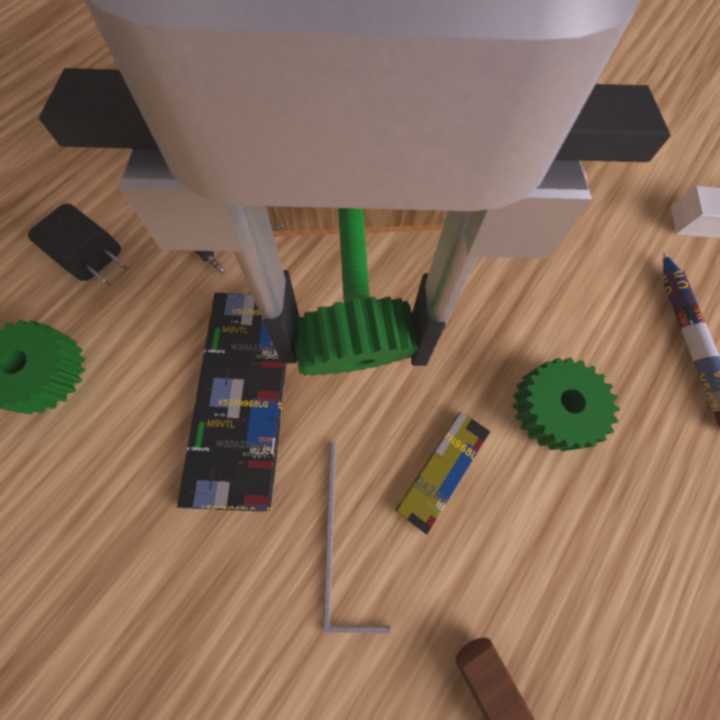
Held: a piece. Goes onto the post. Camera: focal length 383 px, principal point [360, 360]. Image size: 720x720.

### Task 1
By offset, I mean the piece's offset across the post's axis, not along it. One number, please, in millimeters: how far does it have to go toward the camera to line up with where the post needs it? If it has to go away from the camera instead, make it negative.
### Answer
-15.8 mm
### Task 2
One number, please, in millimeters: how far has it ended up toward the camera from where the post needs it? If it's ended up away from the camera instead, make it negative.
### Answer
+15.8 mm
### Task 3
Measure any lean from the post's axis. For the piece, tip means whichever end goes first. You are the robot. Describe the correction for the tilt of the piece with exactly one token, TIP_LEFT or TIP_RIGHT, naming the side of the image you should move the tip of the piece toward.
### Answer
TIP_RIGHT
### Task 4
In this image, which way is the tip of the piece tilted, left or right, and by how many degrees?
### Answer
Left, 6 degrees
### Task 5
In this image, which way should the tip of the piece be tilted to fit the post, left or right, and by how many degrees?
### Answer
Right, 6 degrees
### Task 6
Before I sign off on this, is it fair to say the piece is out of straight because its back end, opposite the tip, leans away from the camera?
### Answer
Yes
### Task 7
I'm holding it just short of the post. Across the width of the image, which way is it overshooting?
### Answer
To the left.
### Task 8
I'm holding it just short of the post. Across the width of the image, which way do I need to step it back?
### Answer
To the right.
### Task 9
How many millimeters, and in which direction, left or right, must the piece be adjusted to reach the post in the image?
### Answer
2.7 mm, right
